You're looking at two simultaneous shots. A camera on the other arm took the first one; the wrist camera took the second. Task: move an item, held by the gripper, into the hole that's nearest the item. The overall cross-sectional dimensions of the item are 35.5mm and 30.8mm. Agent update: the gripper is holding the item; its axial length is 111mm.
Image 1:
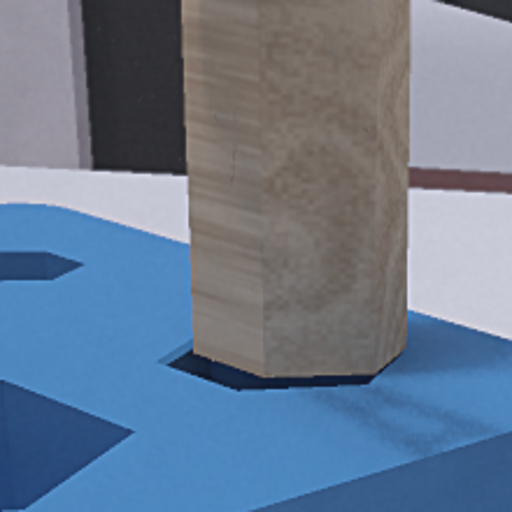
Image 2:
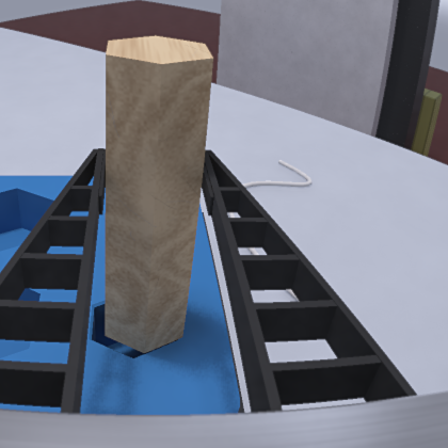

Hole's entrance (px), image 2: [133, 322]
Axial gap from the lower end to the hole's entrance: 0.4 mm
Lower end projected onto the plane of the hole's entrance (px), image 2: [143, 322]
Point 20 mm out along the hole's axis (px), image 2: [134, 285]
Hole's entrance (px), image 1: [283, 356]
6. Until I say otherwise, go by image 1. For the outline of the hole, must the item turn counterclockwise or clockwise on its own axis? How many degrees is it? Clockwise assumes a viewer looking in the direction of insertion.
0°
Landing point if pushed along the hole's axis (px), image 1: [302, 352]
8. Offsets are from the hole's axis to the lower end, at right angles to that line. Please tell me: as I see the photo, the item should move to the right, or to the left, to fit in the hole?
To the left
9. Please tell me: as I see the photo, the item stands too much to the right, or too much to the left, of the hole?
Too much to the right
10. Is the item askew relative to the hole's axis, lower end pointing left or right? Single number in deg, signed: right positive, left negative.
-1
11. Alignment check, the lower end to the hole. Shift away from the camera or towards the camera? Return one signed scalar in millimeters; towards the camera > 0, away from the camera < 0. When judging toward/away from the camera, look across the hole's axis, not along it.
2.7
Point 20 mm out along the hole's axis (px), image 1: [280, 240]
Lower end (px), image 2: [143, 321]
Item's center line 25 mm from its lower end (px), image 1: [301, 204]
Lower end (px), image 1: [302, 350]
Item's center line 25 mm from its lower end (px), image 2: [146, 274]
